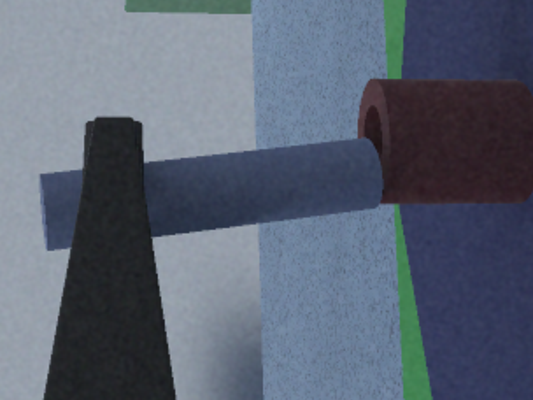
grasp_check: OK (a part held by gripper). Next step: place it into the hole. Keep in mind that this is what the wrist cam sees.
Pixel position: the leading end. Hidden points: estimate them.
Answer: (368,173)
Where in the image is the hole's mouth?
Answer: (372,141)
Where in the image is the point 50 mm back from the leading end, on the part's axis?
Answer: (86,207)
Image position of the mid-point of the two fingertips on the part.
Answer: (113,179)
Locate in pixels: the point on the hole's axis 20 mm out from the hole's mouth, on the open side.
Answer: (265,140)
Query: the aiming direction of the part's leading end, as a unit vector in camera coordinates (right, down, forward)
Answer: [0.97, -0.08, 0.24]
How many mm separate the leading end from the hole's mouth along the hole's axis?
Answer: 2.7 mm
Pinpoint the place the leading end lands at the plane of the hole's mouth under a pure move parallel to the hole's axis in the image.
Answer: (383,173)
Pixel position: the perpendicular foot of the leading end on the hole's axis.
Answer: (358,141)
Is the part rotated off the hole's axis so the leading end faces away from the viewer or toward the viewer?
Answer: away
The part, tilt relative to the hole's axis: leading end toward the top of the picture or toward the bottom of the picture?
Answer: up
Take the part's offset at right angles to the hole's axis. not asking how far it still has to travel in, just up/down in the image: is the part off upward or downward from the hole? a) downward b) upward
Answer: a
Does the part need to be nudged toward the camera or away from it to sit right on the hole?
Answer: Away from it
